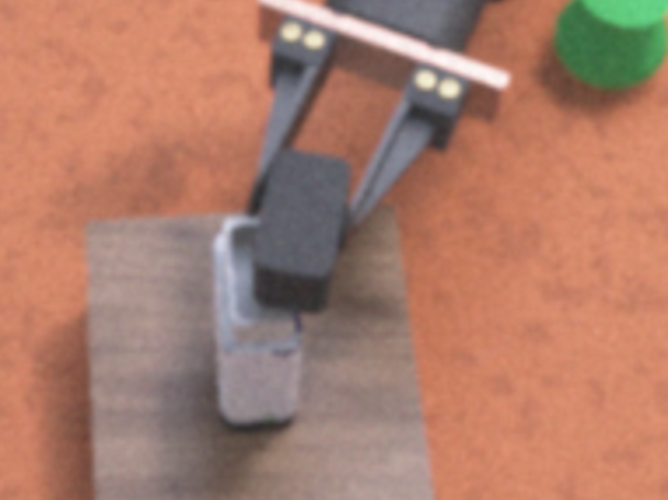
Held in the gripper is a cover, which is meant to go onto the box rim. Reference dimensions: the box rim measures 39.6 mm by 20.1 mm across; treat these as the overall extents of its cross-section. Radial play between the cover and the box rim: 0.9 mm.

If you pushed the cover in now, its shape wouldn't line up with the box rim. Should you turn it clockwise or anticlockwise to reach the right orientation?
Turn it anticlockwise.

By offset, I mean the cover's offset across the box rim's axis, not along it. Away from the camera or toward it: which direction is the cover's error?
Away from the camera.

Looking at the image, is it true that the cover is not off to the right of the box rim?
No

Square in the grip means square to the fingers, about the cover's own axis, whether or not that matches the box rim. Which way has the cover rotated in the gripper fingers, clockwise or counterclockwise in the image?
Counterclockwise

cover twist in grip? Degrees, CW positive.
-12°
